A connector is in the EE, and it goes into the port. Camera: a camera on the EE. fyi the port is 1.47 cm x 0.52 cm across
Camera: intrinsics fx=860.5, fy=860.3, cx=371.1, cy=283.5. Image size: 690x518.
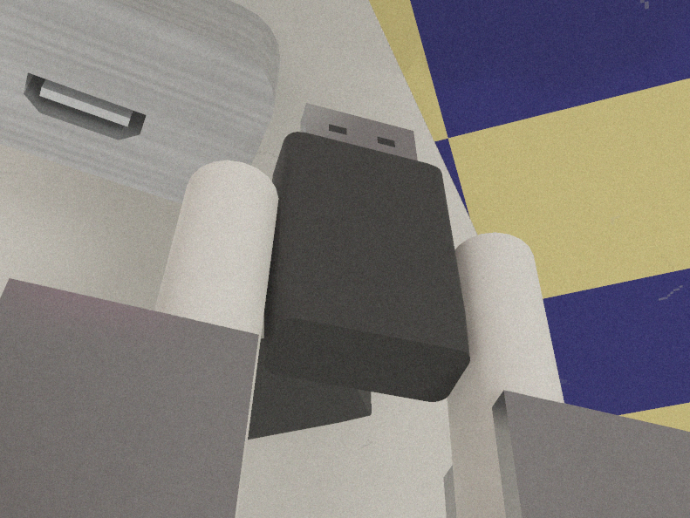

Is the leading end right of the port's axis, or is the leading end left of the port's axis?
Right
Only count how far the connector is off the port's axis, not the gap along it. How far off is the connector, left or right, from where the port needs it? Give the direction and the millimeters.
33.3 mm right
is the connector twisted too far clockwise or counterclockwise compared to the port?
counterclockwise
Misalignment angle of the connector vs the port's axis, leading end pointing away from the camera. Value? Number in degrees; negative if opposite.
0
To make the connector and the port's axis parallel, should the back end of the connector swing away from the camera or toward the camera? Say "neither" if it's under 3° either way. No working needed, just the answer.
neither
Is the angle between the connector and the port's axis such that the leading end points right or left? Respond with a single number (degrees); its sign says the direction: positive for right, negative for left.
-2
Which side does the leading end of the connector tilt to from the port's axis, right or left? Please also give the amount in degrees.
Left, 2°
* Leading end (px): (355, 130)
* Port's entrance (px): (83, 110)
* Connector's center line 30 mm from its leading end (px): (364, 300)
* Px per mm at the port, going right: 8.3
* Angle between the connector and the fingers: 3°
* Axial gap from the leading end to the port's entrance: 2.9 mm
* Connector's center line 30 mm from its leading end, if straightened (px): (354, 296)
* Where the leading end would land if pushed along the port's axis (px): (355, 117)
